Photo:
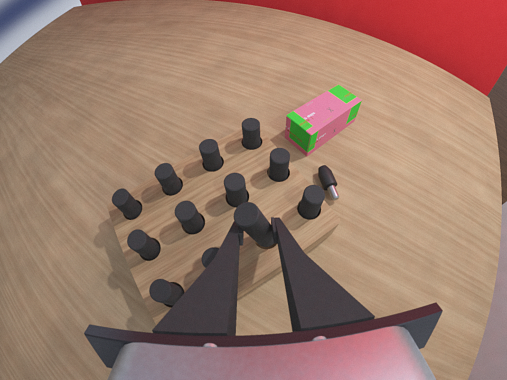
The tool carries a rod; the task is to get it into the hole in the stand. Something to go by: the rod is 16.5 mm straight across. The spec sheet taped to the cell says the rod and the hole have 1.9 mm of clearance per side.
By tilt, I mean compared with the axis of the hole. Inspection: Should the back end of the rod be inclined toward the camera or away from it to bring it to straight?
The back end should be inclined 1.6° away from the camera.
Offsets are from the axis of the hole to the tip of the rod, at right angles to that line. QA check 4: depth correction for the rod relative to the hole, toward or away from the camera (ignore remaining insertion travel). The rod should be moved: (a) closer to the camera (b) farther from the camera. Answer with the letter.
b
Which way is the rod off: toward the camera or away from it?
Toward the camera, 1 mm.
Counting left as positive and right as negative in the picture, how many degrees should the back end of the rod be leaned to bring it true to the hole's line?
-15.9°
